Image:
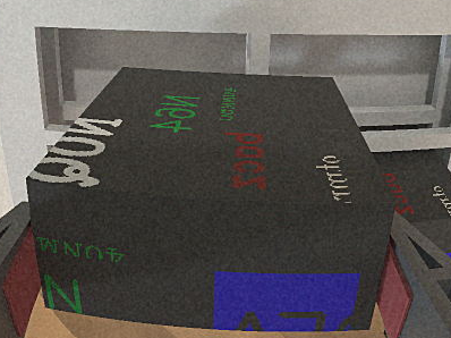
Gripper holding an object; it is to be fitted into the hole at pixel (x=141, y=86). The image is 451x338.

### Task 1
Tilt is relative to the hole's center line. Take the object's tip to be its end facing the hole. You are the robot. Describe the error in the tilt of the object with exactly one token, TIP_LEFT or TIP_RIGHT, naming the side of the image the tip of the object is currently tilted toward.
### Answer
TIP_RIGHT
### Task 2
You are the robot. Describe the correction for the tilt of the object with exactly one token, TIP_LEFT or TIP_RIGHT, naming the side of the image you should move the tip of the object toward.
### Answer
TIP_LEFT
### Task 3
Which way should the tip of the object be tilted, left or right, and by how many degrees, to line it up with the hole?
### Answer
Left, 4 degrees
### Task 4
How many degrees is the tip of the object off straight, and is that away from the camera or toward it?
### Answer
5°, away from the camera
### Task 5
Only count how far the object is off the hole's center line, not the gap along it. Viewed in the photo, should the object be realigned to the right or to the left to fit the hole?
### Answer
Left
